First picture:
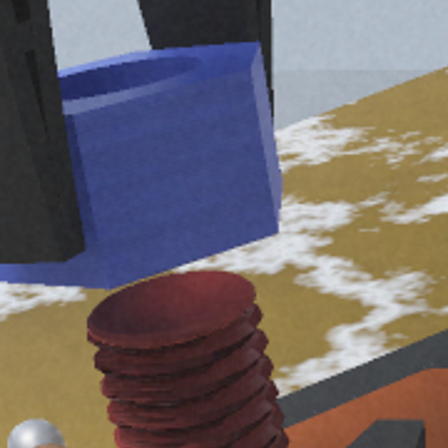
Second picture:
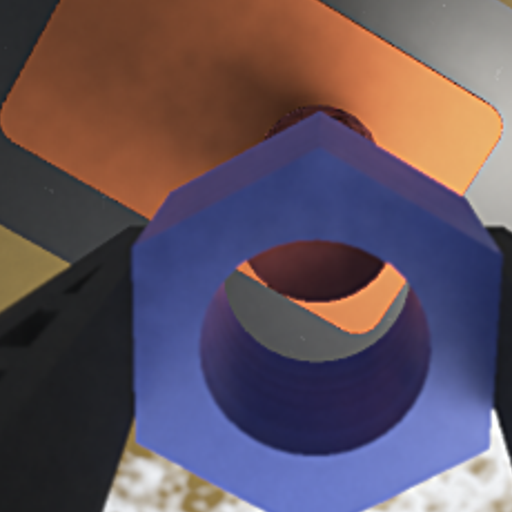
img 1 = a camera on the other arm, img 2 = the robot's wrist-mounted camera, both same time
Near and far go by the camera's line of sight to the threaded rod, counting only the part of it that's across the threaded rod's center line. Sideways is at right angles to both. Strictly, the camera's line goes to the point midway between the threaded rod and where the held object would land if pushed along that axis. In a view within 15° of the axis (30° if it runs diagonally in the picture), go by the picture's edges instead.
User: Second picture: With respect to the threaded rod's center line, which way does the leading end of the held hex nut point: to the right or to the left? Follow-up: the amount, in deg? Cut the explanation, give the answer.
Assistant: 0.0 degrees
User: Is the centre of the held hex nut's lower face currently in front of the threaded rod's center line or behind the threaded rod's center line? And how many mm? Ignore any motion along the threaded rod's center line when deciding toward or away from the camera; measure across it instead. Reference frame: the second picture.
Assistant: behind, 3 mm
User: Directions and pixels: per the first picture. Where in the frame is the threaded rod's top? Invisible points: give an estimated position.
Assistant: (169, 300)
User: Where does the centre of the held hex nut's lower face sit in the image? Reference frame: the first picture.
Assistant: (137, 231)
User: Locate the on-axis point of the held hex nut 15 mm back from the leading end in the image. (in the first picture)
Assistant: (115, 119)
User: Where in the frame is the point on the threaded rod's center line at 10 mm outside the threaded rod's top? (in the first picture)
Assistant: (153, 228)
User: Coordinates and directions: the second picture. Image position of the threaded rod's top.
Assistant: (317, 230)
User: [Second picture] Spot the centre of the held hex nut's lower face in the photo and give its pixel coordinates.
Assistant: (316, 274)
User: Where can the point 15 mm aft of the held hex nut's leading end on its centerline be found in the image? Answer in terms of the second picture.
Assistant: (315, 327)
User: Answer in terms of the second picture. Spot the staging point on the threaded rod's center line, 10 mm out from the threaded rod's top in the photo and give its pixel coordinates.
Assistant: (317, 255)
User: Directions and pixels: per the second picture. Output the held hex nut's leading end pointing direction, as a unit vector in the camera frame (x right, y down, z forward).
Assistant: [0.00, -0.16, 0.99]
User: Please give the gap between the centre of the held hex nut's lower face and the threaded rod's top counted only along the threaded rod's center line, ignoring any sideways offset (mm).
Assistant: 10 mm
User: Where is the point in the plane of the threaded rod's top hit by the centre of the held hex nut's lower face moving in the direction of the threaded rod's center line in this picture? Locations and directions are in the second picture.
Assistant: (317, 248)
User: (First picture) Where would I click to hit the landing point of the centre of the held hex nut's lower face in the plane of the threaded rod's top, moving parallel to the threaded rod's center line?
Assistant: (152, 299)
